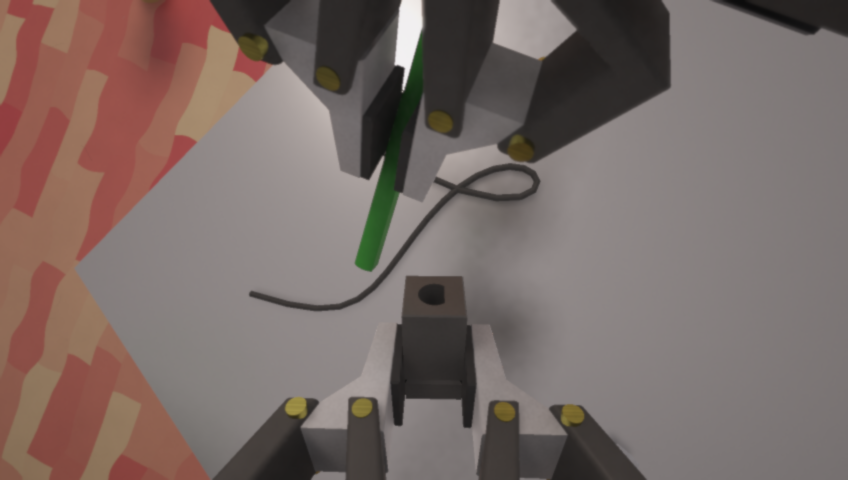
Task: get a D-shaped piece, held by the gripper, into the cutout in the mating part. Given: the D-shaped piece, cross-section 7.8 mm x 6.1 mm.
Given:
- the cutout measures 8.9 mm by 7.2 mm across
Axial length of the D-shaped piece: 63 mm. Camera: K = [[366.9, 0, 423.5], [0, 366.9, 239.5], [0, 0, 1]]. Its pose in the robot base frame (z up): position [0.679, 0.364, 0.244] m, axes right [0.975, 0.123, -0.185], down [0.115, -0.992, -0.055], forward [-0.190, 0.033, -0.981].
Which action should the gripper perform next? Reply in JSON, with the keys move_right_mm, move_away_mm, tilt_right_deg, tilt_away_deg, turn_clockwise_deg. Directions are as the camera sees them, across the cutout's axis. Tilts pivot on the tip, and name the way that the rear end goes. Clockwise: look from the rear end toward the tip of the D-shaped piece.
{"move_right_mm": 18.1, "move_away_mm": -11.4, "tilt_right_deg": -19, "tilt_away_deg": -13, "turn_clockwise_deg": -11}
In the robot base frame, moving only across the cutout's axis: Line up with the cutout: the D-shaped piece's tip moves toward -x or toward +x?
+x
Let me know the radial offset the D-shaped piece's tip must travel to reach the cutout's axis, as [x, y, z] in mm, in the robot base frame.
[20.7, -3.0, 4.3]
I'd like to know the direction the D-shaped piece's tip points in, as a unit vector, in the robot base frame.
[-0.25, -0.92, -0.28]
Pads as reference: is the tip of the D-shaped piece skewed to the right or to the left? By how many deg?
right, 2 deg
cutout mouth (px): [434, 294]
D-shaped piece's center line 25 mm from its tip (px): [392, 183]
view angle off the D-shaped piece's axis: 66 deg
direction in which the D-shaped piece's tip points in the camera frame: [-0.31, 0.90, 0.30]
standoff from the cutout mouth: 2.5 mm
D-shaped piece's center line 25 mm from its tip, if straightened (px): [359, 185]
